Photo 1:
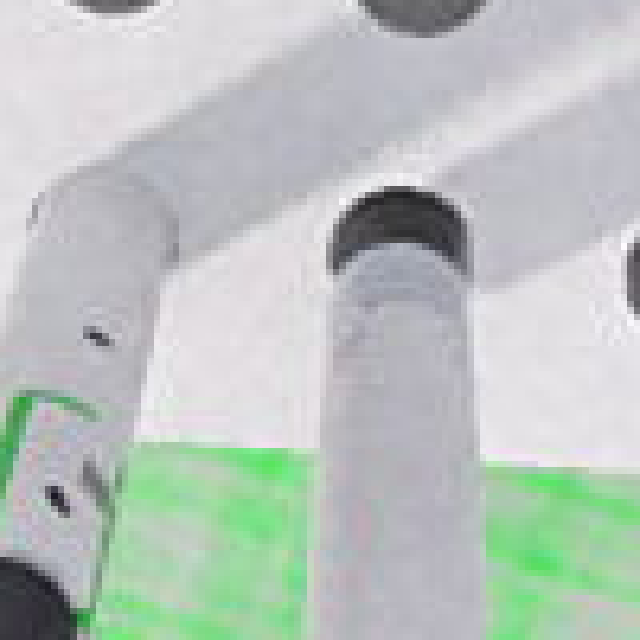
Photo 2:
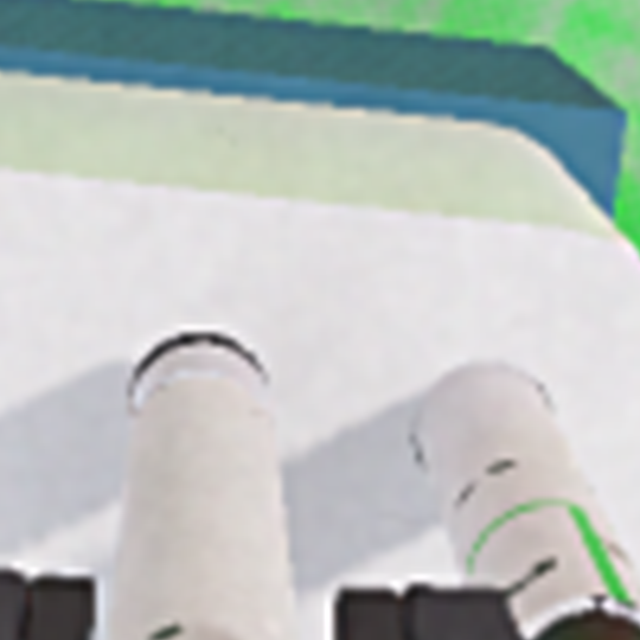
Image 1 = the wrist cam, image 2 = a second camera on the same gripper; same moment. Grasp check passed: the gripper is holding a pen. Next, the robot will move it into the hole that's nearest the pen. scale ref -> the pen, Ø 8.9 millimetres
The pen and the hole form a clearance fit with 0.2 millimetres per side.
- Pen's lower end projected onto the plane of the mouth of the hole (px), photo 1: (399, 270)
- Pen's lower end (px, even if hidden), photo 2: (201, 409)
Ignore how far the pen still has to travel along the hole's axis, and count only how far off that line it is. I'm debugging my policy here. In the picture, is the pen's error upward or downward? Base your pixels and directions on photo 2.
Upward
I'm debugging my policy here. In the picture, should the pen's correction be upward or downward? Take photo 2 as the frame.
Downward
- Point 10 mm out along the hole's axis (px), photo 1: (400, 313)
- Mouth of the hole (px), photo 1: (400, 256)
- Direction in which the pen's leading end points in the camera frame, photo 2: [0.00, -0.25, 0.97]
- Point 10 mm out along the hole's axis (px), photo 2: (199, 436)
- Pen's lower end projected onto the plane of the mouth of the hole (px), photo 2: (201, 388)
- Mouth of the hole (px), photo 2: (199, 401)
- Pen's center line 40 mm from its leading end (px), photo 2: (202, 583)
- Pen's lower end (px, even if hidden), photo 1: (399, 306)
